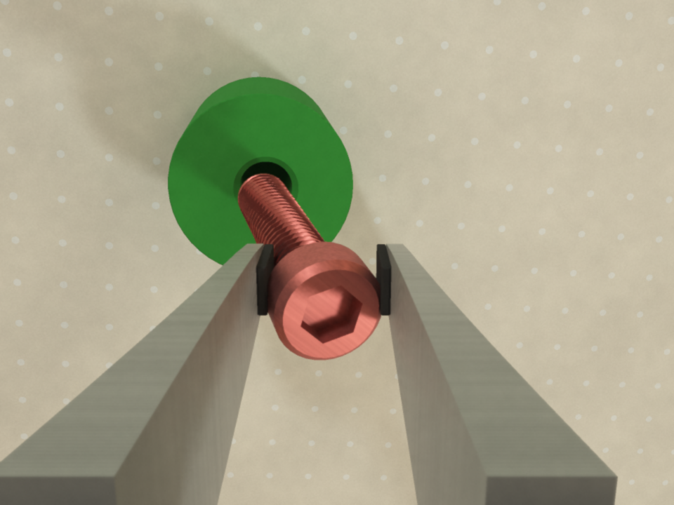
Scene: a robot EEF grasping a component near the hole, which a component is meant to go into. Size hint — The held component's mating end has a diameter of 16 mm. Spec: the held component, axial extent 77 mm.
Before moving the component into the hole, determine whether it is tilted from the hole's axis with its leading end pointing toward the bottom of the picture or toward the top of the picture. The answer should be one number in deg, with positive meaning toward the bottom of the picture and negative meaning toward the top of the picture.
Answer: -6
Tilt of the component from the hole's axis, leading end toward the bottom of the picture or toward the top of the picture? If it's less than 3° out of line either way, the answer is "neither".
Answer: Up
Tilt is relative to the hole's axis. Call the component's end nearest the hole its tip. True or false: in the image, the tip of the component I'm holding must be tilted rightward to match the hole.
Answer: True
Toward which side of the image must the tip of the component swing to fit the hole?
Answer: Right
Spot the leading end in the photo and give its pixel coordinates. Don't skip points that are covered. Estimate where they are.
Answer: (262, 196)
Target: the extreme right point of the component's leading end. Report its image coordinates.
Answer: (284, 194)
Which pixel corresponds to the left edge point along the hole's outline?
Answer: (239, 189)
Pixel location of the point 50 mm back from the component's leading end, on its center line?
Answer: (301, 263)
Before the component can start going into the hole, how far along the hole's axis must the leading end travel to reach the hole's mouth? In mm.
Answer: Hard to tell from nearly end-on: about 0 to 23 mm. A look from the side would help.
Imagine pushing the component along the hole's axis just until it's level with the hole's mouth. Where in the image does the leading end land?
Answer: (261, 188)
